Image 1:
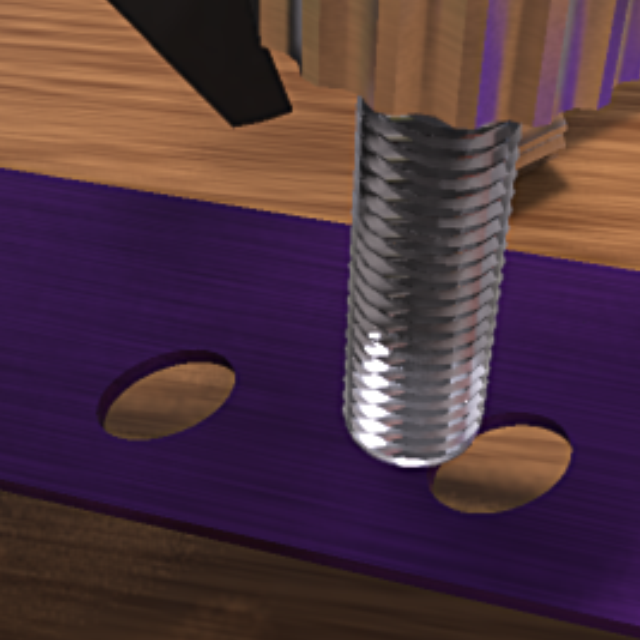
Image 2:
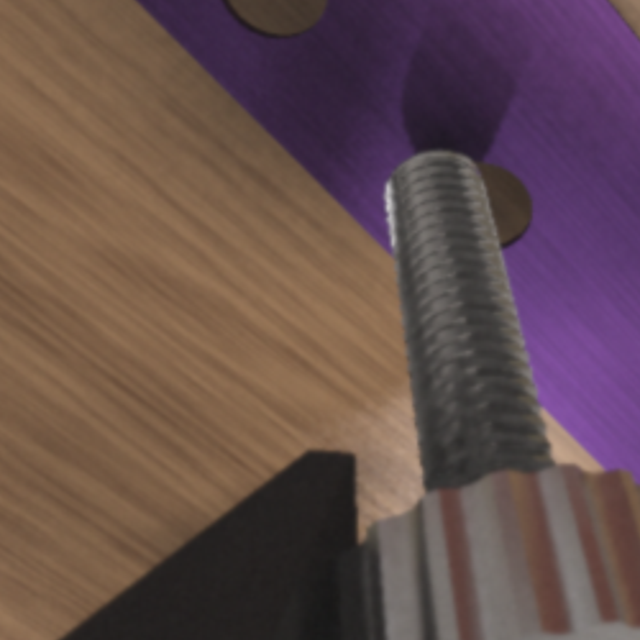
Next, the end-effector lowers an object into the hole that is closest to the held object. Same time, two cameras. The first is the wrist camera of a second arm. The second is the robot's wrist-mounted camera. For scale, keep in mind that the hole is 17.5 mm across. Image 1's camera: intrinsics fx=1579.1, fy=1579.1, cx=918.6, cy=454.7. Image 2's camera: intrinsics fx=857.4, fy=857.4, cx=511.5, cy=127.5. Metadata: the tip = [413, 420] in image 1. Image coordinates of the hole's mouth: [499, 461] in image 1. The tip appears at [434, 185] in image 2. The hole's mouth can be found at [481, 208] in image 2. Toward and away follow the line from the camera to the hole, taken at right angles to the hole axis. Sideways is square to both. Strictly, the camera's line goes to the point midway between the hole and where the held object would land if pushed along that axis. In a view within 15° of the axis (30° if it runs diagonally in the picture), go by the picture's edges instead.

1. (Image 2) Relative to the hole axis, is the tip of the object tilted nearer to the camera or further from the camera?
nearer
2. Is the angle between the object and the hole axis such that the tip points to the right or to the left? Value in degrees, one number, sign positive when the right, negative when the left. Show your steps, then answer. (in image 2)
Tip at [434, 185]
50 mm back along its center line: [488, 470]
If it were straight, that would be at [363, 402]
The difference has a component of 141.0 px to the right
At about 8.92 px/mm, that's 141.0 / 8.92 = 15.8 mm
Its back end leans asin(15.8 / 50) = 18° that way, so its tip points to the left
Answer: -18
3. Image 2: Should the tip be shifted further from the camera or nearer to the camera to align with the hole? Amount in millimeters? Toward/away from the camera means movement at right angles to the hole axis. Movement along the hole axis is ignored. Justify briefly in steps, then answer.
Image 2: tip at [434, 185], hole at [481, 208]
Image 1: tip at [413, 420], hole at [499, 461]
Let g be the gap along the axis, d the offset away from image 2's camera, and s the offset to the right in image 2
s ≈ -8.5 mm
In image 2 it looks -2.1 mm out along the axis: 0.5 g + 0.86 d + 0.05 s = -2.1
In image 1 it looks 7.9 mm out along the axis: 0.75 g - 0.66 d - 0.08 s = 7.9
Solving: g = 5.2 mm, d = -5.0 mm
Answer: further, 5.0 mm
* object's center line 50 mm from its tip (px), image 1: [442, 89]
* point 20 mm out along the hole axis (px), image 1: [454, 335]
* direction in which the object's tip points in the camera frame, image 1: [-0.29, 0.63, 0.72]
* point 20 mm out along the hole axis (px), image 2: [467, 275]
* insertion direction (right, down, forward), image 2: [0.07, -0.41, 0.91]
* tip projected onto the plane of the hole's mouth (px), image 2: [439, 170]
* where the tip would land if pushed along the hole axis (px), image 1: [425, 451]
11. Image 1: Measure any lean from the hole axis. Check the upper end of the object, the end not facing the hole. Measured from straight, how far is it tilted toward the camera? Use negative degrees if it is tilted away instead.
13°
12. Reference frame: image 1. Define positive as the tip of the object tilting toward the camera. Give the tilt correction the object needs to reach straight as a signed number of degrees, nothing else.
13
